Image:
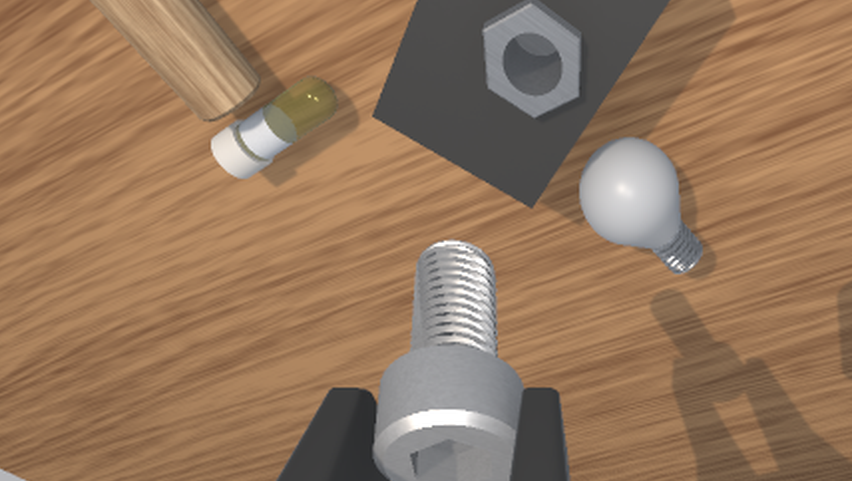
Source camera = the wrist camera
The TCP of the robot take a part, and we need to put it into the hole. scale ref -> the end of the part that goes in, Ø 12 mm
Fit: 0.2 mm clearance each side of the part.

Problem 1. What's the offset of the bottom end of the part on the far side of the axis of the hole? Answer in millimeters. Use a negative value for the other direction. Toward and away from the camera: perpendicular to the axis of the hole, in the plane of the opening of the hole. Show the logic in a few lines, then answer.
Tip at (456, 270), hole at (532, 65)
Gap along the axis ≈ 63.9 mm
Pushed straight in, it lands at (499, 66)
Its miss has a component of 12.1 px further from the camera
Scale that way ≈ 4.94 px/mm
Offset = 12.1 / 4.94 = 2.4 mm
Answer: 2.4
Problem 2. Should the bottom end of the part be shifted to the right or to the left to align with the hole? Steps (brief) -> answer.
Tip at (456, 270), hole at (532, 65)
Gap along the axis ≈ 63.9 mm
Pushed straight in, it lands at (499, 66)
Its miss has a component of 32.4 px to the left
Scale that way ≈ 5.07 px/mm
Offset = 32.4 / 5.07 = 6.4 mm
Answer: right
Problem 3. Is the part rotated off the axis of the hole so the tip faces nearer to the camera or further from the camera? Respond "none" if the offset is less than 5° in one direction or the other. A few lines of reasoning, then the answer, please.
If it were straight, the part would be seen about 41° from end-on
It's seen about 39° from end-on
Its rear end leans 41 - 39 = 2° nearer to the camera, so its tip points further from the camera
Answer: none
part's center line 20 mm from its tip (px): (454, 365)
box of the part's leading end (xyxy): [417, 238, 494, 299]
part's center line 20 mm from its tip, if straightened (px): (435, 366)
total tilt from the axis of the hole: 7°
